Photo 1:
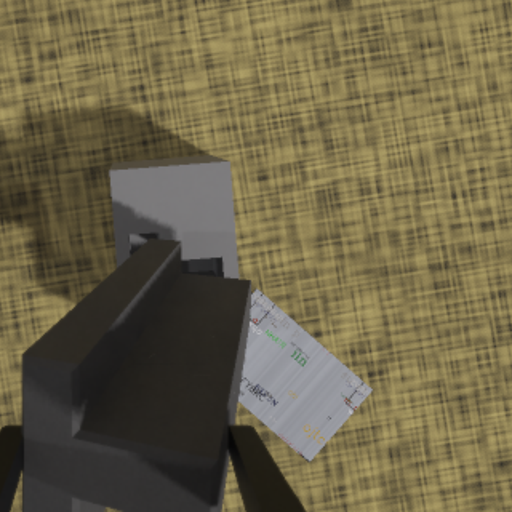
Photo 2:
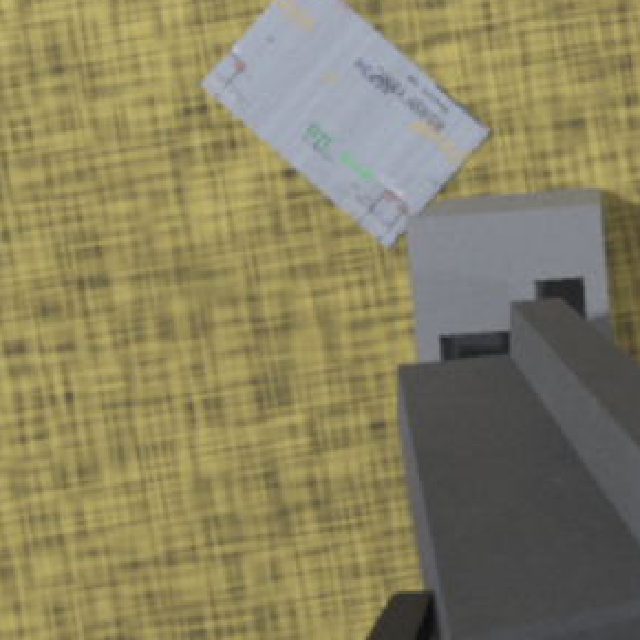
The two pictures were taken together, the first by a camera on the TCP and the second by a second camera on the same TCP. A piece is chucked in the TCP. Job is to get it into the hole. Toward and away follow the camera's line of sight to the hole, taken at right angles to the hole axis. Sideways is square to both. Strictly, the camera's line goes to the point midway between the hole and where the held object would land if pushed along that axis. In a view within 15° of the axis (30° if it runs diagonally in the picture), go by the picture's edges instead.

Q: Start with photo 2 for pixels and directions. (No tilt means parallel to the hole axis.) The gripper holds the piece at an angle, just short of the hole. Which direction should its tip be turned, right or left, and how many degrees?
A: Right, 17 degrees
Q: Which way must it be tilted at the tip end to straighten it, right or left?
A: right
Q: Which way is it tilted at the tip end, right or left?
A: left
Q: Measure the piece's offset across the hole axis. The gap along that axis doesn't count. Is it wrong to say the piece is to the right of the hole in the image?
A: Yes
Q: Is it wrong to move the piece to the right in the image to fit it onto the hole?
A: No
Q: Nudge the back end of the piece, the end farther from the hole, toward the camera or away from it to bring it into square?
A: Away from it
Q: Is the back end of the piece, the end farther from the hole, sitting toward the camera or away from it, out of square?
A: Toward the camera
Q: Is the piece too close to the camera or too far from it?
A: Too far
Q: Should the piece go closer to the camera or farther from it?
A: Closer
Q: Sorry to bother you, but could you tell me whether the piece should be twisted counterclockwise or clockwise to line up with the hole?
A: Counterclockwise
